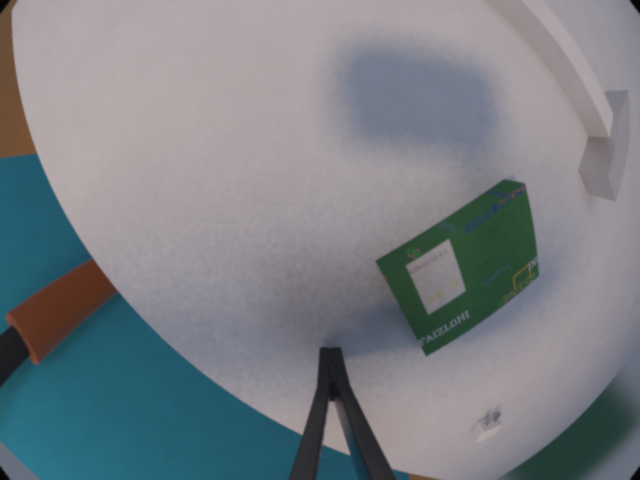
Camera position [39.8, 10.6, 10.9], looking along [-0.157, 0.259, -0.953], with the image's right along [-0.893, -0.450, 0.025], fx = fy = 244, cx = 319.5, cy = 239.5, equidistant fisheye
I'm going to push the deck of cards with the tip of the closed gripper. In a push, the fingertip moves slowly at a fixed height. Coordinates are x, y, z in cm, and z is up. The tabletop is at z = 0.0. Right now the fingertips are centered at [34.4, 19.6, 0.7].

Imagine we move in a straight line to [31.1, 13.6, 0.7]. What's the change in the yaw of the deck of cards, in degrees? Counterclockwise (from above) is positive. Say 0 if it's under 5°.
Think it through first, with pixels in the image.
The push goes from [329, 358] to [434, 297].
In the image, it goes mostly right.
The center of mass is at [471, 270].
The push's line passes through the center of mass.
Pushing right, through the center of mass, slides it with almost no turn.
Answer: 0

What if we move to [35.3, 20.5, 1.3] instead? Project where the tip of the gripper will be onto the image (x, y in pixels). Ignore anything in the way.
[308, 371]
